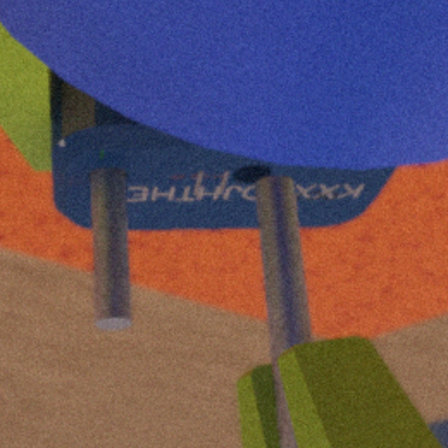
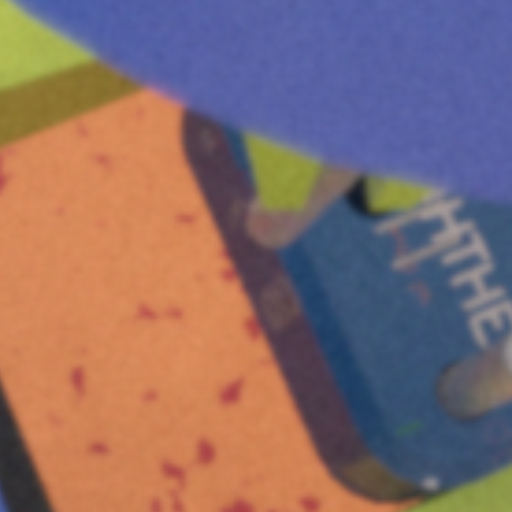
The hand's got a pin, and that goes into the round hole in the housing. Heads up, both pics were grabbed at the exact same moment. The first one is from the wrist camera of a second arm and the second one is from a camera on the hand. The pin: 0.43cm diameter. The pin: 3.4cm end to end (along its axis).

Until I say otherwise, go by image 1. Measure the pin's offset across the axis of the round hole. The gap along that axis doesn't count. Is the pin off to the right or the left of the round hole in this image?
The right

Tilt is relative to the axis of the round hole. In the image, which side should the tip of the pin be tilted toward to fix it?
Left

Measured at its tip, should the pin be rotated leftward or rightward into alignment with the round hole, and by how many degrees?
Leftward, 2°

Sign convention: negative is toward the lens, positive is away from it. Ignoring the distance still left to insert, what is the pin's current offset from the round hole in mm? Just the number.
-10.3

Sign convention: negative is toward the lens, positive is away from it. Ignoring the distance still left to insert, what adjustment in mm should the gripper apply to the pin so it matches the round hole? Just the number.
10.3

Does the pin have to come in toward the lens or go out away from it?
out
